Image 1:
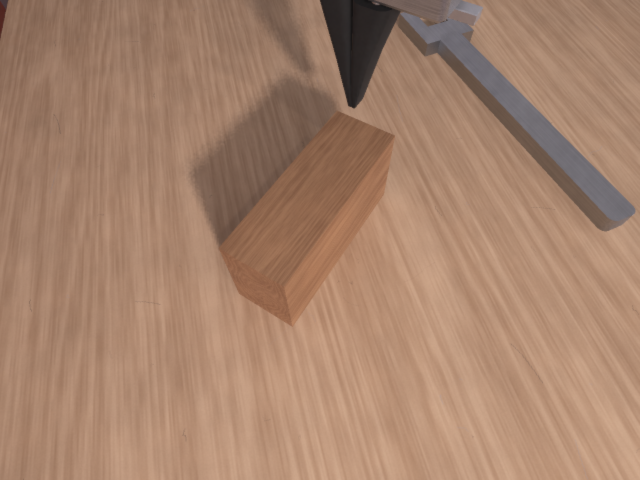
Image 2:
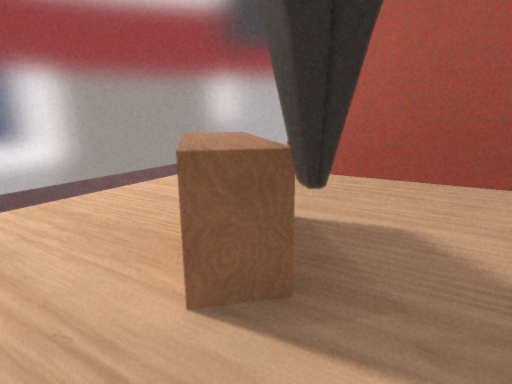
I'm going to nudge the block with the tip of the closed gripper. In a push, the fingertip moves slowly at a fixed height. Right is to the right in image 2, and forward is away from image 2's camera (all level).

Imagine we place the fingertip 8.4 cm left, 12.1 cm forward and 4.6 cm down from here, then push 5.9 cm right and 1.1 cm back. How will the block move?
It slides, and turns clockwise by about 40° (seen from above).
